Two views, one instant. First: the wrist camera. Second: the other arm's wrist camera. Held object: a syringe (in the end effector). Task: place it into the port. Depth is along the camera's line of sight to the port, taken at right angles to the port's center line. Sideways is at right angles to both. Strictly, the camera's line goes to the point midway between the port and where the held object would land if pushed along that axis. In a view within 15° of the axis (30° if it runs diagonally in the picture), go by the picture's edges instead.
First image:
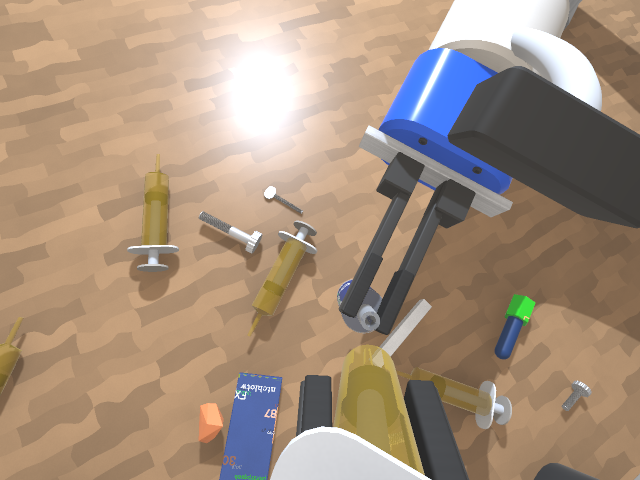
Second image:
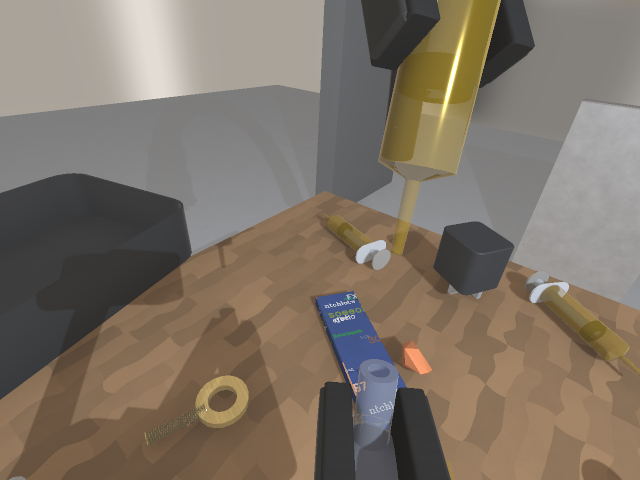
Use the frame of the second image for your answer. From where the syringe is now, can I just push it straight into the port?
No. Tilt the syringe's back end 5.5 degrees left and 4.5 degrees closer to the camera, pivoting on its tip. Move the syringe 8.3 mm closer to the camera. Then push it straight in.
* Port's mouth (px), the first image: [370, 321]
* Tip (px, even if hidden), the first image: [367, 351]
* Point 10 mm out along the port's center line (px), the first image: [373, 325]
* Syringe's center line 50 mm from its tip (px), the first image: [370, 411]
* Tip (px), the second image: [396, 253]
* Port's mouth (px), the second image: [379, 370]
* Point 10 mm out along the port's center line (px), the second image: [383, 334]
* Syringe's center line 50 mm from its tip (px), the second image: [445, 43]
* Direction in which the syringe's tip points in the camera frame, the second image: [-0.19, 0.97, 0.18]
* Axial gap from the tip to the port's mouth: 28.7 mm
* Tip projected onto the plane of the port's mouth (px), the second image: [383, 353]
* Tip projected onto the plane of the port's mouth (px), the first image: [359, 333]
